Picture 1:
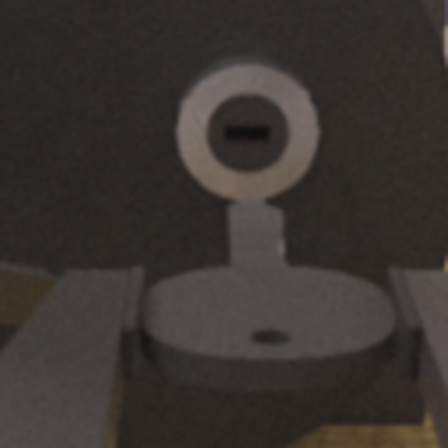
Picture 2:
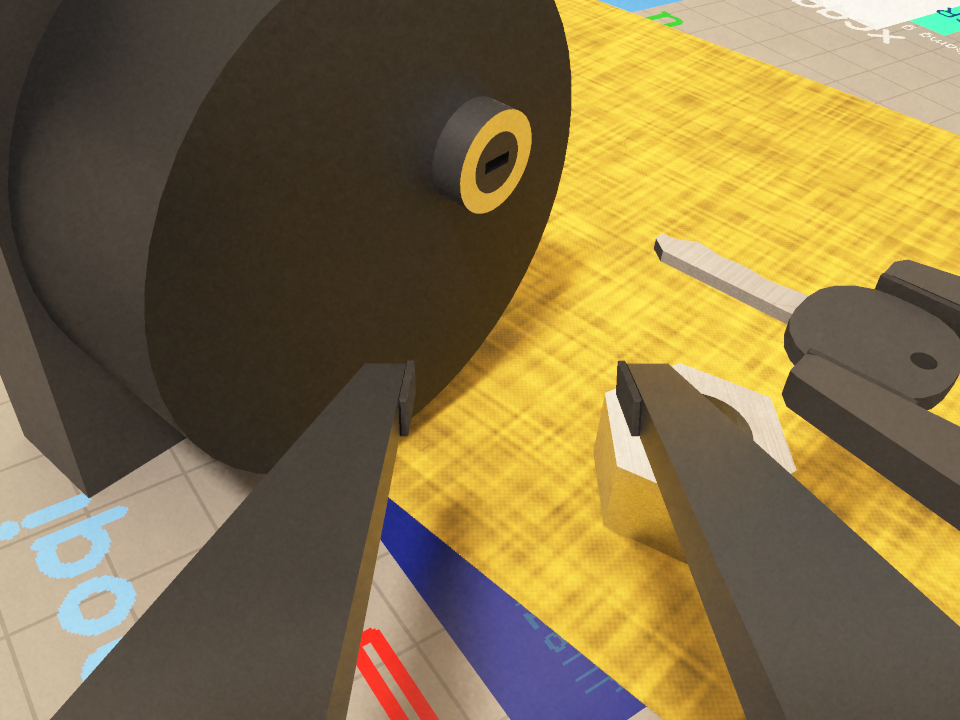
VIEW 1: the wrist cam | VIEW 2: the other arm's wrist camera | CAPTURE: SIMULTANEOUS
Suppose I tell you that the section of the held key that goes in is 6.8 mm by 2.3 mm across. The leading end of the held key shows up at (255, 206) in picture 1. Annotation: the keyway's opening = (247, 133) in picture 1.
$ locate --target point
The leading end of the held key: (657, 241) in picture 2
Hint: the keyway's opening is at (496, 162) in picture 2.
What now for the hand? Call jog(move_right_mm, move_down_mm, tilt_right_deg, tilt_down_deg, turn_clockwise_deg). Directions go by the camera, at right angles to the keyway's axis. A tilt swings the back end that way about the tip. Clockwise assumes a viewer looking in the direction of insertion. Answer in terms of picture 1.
jog(0.0, 0.0, 0, 0, 0)
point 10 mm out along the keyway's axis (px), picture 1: (249, 150)
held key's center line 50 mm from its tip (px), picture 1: (270, 361)
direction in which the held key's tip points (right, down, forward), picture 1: [0.00, -0.34, 0.94]
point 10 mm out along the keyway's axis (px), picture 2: (536, 182)
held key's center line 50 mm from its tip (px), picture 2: (933, 375)
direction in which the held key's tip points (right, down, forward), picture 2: [-0.75, -0.47, 0.46]
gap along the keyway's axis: 37.6 mm
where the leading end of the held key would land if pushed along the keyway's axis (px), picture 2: (496, 162)
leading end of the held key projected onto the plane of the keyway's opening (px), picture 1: (247, 133)
